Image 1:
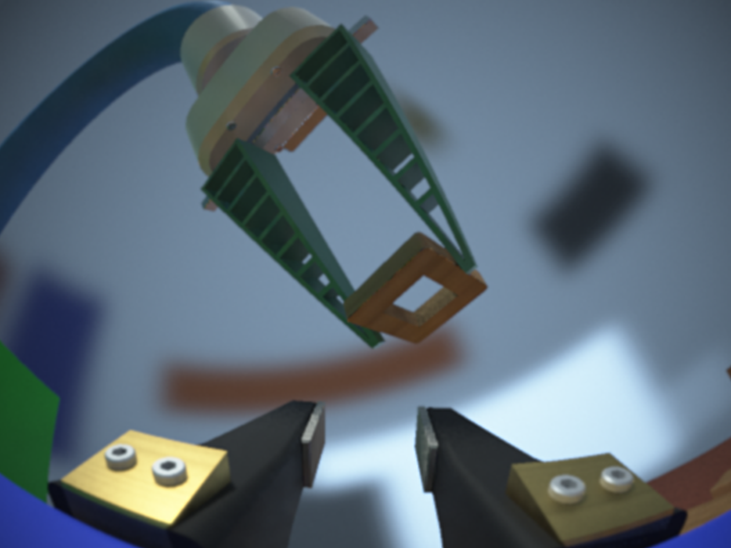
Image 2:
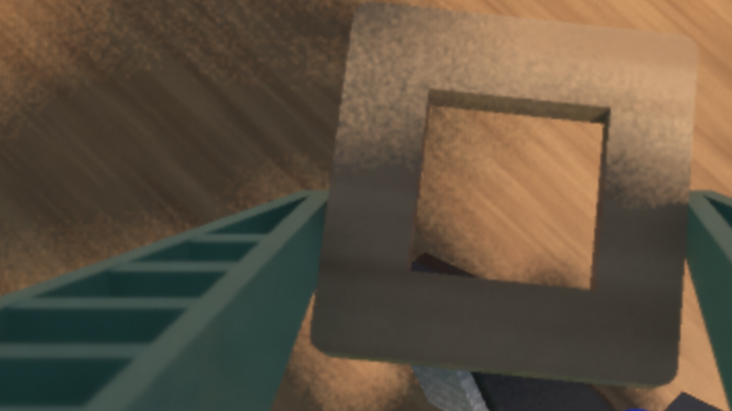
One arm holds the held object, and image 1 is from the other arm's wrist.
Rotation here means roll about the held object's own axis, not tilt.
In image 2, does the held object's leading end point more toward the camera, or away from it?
Away
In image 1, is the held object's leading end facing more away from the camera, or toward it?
Toward
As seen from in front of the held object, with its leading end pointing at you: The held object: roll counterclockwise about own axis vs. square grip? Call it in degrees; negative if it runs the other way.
+5
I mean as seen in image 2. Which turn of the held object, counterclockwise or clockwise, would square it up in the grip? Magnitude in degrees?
Counterclockwise, 5°
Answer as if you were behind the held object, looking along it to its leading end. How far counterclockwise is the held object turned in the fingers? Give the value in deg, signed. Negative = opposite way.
-5
